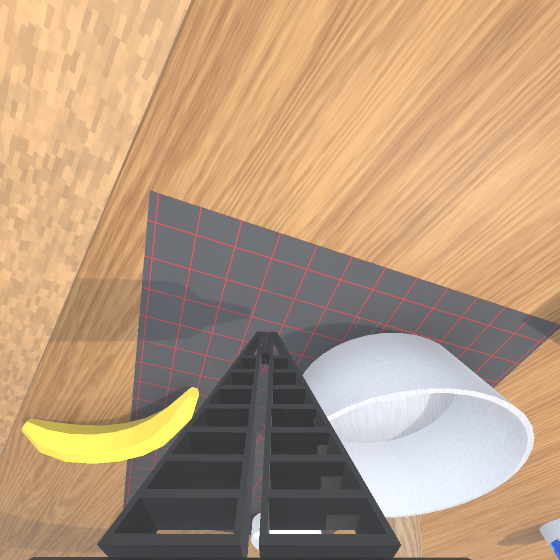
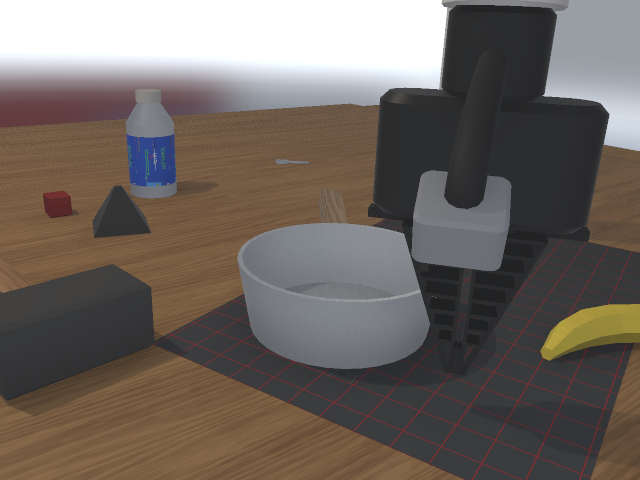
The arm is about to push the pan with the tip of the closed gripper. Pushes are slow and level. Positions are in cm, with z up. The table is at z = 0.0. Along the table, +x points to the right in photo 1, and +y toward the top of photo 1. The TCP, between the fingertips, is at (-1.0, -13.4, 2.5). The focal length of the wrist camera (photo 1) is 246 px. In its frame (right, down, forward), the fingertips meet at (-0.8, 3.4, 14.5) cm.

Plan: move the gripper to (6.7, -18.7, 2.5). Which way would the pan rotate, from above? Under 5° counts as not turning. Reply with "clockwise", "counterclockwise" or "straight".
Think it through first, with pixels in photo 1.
The push goes from (267, 337) to (379, 396).
In photo 1, it goes mostly right.
The center of mass is at (385, 422). Projected to the push's height, it's at (387, 429).
The push's line passes above the center of mass.
Pushing right, above the center of mass, turns it clockwise.
Answer: clockwise
